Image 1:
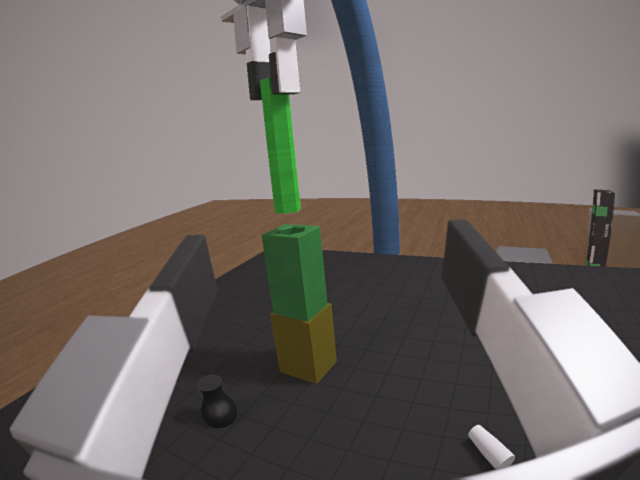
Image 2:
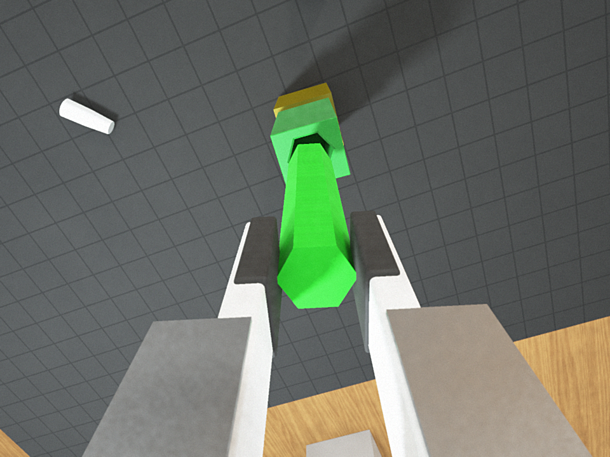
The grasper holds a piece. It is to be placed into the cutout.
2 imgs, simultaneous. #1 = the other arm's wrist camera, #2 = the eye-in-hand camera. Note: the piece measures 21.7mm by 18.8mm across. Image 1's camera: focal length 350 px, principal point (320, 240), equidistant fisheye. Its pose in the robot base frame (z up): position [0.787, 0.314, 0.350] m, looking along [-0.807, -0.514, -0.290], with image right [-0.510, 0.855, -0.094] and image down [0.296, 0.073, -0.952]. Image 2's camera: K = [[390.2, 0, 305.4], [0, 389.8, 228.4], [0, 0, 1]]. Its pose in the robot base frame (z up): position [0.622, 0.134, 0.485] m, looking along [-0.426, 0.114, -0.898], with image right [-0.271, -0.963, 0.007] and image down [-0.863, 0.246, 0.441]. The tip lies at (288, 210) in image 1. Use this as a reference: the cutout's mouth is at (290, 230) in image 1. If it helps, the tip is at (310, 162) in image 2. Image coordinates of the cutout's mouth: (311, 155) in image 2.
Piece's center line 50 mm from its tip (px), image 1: (281, 148)
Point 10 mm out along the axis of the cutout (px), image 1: (289, 218)
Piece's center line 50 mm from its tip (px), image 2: (312, 199)
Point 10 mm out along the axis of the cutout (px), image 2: (311, 160)
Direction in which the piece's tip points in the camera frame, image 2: [-0.01, -0.44, 0.90]
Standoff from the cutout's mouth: 16.7 mm
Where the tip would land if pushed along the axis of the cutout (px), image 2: (309, 153)
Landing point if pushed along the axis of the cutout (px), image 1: (290, 230)
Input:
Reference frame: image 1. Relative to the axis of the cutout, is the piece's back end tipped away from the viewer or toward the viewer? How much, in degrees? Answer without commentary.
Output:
0 deg
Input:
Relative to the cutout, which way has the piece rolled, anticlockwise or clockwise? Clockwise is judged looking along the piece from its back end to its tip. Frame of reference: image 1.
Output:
Clockwise
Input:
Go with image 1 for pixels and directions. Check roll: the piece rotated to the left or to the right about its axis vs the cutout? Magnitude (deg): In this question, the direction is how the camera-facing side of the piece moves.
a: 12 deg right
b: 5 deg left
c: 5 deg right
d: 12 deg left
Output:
d
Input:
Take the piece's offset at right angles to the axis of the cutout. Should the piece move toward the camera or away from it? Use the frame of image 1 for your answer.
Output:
away
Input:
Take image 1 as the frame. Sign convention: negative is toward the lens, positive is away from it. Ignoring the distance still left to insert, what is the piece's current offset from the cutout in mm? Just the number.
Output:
-1.5
